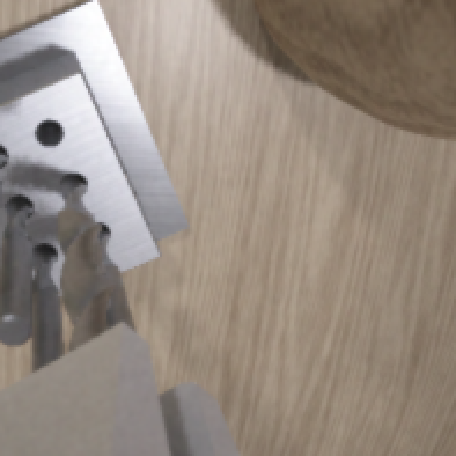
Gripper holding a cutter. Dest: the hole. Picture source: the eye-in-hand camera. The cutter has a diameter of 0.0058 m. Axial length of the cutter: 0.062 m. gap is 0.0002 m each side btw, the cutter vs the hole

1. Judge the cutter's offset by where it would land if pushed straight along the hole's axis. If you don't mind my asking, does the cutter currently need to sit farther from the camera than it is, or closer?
farther
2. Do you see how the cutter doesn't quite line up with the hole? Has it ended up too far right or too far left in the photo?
It's ended up too far right.
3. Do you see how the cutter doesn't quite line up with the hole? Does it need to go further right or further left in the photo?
It needs to go further left.
